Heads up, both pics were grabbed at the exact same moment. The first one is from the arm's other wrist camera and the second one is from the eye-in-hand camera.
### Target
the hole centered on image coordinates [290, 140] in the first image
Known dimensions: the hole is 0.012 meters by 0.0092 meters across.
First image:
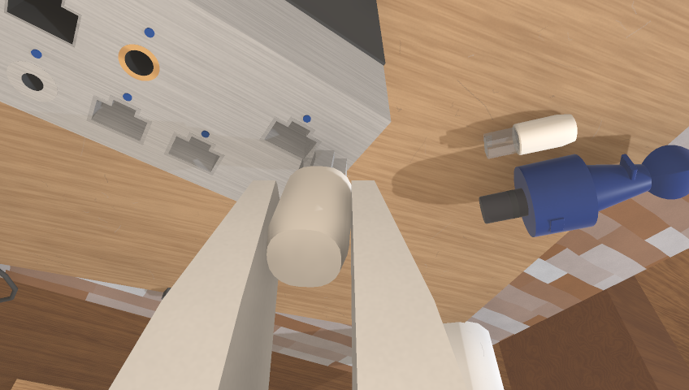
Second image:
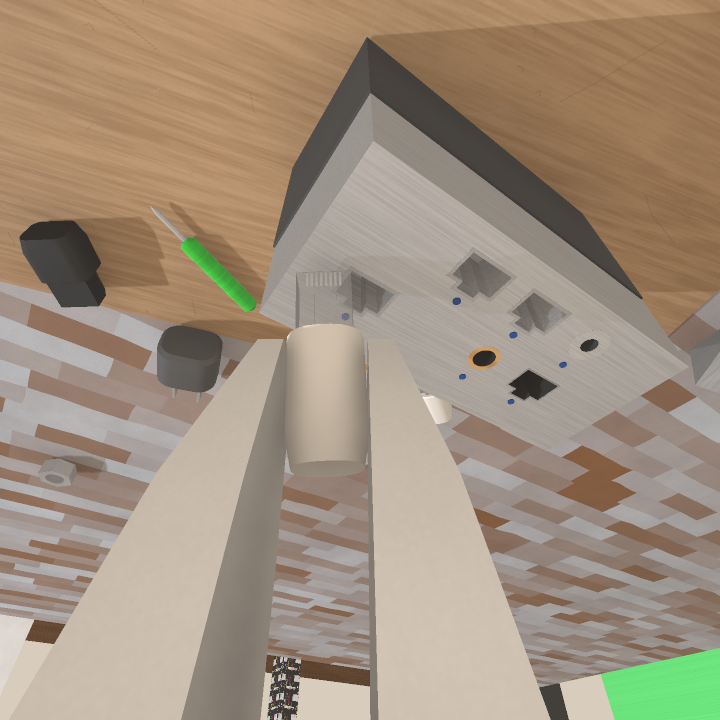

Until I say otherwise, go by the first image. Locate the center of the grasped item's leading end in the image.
[325, 169]
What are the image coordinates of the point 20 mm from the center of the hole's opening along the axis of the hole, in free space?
[282, 194]
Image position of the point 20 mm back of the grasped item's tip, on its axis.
[317, 203]
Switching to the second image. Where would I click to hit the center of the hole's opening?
[365, 293]
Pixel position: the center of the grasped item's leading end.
[324, 280]
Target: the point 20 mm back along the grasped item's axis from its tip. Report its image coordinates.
[325, 361]
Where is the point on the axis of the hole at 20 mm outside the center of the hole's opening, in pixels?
[366, 352]
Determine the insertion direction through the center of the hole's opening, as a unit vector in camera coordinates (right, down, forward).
[0.00, -0.71, 0.71]
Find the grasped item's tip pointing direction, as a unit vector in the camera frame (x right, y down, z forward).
[-0.05, -0.89, 0.45]
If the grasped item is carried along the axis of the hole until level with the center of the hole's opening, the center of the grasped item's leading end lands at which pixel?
[325, 269]
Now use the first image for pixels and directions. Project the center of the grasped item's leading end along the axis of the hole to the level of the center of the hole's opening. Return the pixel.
[325, 159]
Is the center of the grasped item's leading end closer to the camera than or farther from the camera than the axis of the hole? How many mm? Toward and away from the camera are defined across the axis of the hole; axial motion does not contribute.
5.1 mm farther
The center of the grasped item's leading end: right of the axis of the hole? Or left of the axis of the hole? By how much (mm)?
9.8 mm right
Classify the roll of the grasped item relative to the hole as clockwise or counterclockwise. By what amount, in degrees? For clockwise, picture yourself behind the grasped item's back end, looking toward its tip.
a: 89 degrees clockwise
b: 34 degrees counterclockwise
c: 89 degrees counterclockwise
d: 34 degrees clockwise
b
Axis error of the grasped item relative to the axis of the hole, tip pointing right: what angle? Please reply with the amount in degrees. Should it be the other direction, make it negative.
5
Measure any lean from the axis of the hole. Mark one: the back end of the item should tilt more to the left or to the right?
right
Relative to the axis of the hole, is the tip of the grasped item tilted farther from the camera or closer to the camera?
farther
